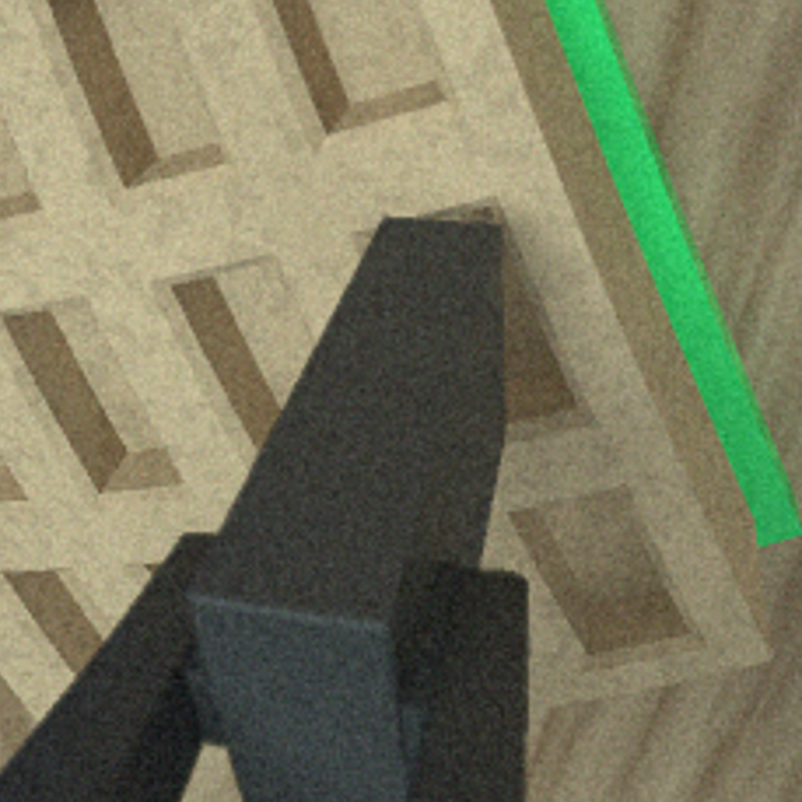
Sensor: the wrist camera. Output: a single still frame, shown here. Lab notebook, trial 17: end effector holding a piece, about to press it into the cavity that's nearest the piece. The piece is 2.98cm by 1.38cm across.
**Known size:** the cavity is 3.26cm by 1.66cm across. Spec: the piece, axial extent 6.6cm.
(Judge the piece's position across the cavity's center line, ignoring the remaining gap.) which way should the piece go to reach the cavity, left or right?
right
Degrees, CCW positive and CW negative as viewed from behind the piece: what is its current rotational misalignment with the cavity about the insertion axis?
-21°
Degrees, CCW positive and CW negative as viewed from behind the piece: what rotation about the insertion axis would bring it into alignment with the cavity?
21°
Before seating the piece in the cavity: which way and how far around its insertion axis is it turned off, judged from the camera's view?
clockwise 21°
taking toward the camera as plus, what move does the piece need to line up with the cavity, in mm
-6.5 mm
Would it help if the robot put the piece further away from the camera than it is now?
Yes
